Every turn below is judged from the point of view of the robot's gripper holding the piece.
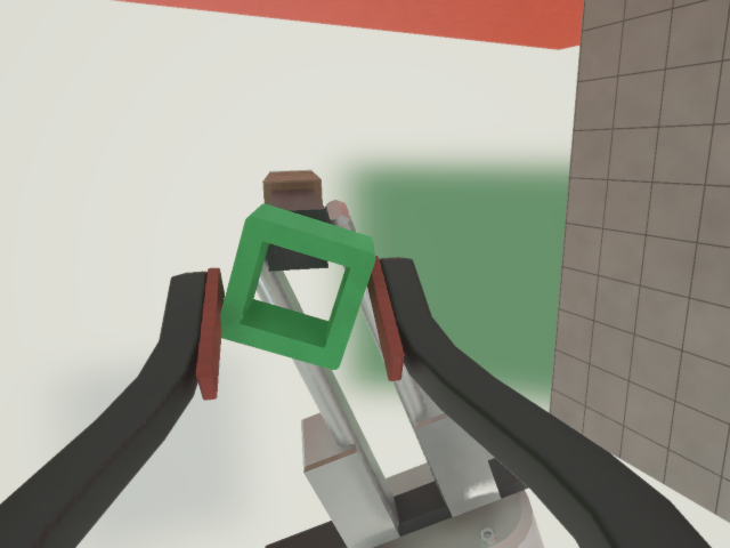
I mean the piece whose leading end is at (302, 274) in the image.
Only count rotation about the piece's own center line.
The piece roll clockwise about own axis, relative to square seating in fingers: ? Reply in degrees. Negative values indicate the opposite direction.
+20
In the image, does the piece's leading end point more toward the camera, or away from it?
away
